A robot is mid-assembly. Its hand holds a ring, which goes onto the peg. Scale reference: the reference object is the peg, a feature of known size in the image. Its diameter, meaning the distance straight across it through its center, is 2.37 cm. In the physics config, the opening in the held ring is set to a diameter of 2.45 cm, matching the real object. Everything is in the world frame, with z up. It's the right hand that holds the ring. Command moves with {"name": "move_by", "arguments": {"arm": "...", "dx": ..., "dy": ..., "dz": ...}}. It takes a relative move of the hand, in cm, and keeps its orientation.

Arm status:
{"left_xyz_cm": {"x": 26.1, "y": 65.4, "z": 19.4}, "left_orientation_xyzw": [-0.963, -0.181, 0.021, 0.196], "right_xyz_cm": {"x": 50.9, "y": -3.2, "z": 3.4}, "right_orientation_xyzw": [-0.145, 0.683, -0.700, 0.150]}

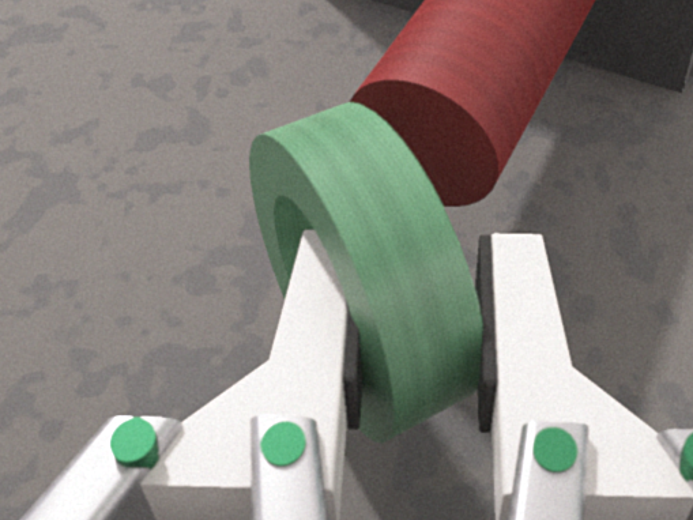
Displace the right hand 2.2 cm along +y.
{"name": "move_by", "arguments": {"arm": "right", "dx": 0.0, "dy": 2.2, "dz": 0.0}}

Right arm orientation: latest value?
[-0.145, 0.683, -0.700, 0.150]
